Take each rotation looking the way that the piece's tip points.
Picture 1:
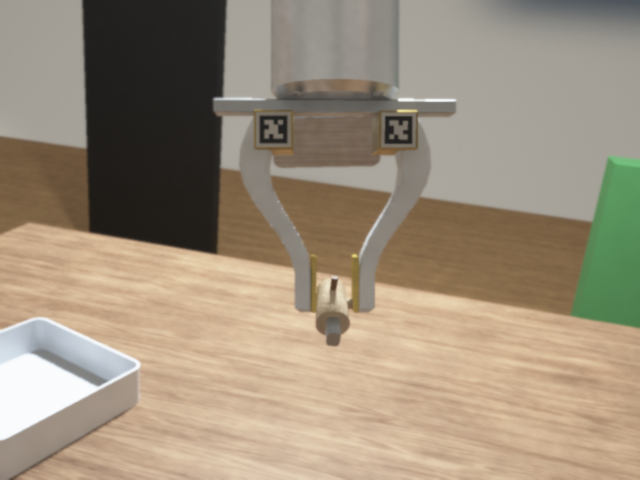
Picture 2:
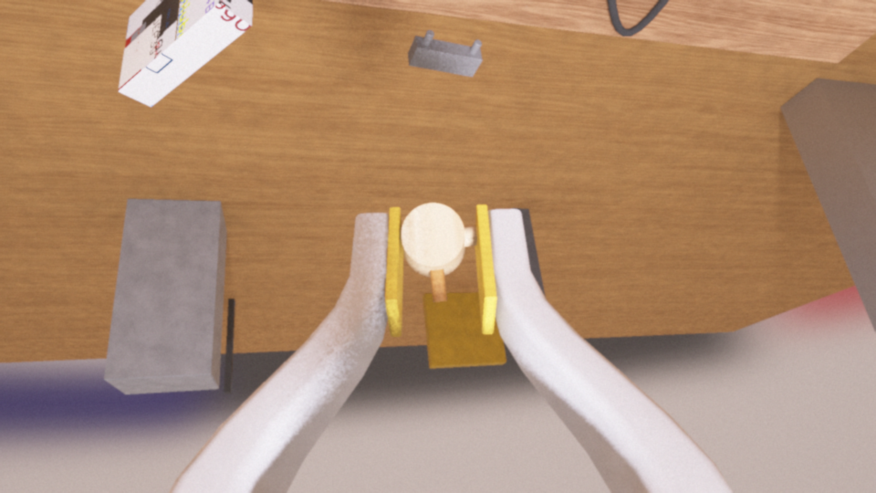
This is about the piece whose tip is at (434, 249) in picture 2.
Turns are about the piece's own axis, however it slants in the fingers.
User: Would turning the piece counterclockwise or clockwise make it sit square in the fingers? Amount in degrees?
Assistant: 4.7° clockwise
